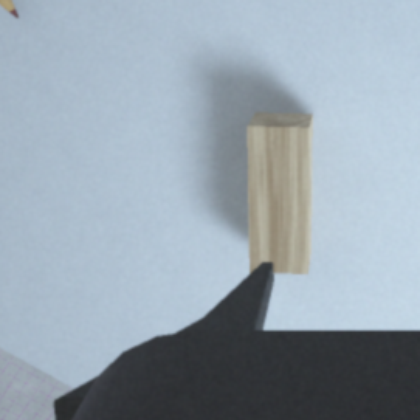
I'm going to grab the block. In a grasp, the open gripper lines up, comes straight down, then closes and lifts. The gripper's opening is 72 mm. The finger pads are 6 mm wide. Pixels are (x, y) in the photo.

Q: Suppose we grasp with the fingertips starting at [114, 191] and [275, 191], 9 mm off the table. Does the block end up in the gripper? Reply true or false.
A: false
